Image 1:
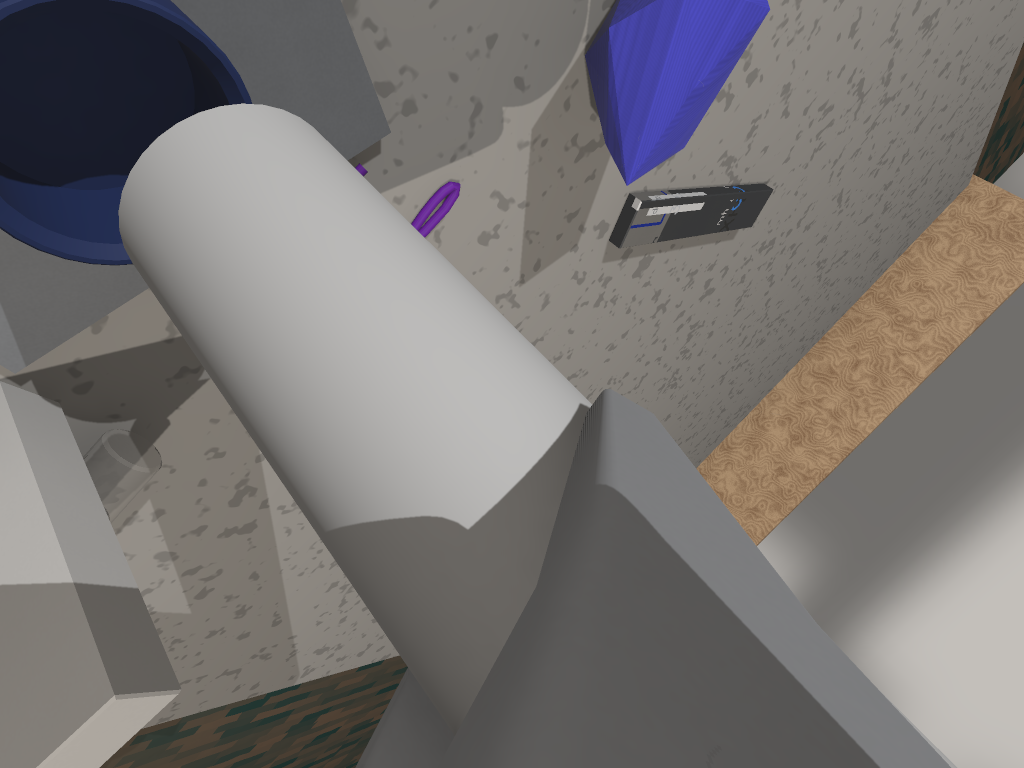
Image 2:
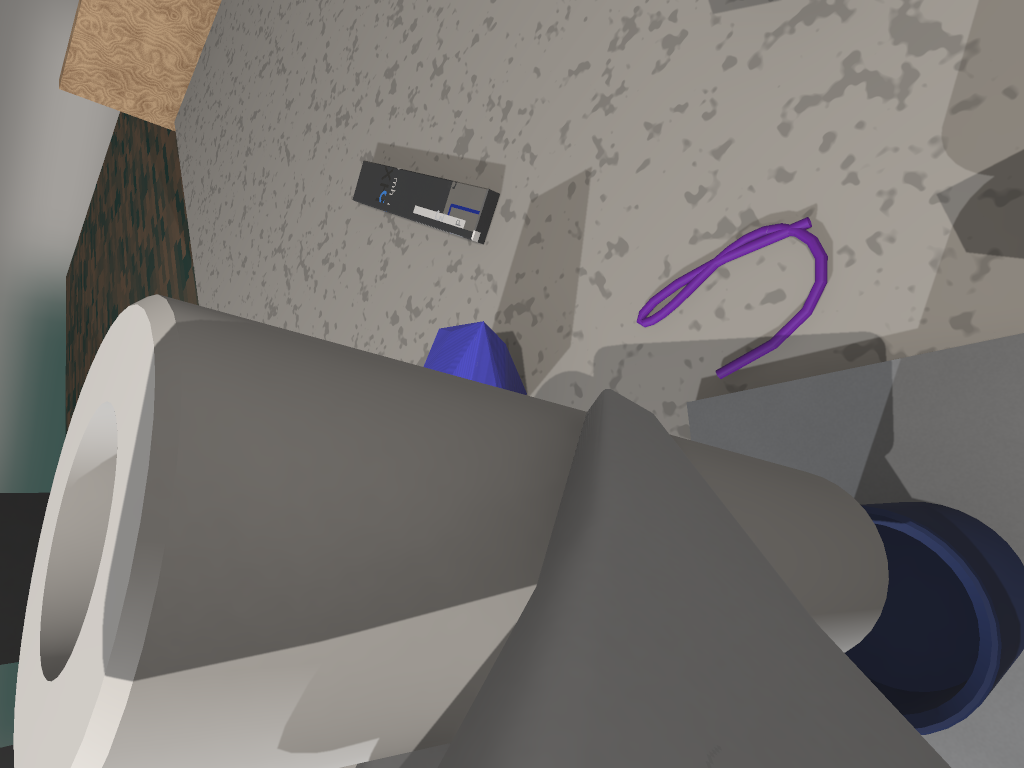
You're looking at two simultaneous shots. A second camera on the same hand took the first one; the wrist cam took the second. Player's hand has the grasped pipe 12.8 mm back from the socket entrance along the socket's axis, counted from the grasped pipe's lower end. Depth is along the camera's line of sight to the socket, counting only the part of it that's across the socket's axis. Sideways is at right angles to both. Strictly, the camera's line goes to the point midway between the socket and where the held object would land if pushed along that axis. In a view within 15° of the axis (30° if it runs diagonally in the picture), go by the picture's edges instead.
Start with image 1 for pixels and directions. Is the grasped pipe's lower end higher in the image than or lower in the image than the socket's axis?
lower
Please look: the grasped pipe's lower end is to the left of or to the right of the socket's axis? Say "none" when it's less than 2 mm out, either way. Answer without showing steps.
right
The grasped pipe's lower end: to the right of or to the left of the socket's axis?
right
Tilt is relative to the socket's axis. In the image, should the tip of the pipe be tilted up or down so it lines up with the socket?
down
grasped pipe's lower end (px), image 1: [241, 212]
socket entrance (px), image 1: [121, 146]
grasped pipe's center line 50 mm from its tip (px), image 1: [419, 424]
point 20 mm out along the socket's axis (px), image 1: [167, 211]
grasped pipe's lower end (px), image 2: [785, 561]
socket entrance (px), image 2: [863, 616]
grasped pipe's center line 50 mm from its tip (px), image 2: [633, 555]
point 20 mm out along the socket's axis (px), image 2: [826, 632]
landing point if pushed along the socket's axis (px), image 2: [809, 556]
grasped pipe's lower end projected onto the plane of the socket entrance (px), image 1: [211, 175]
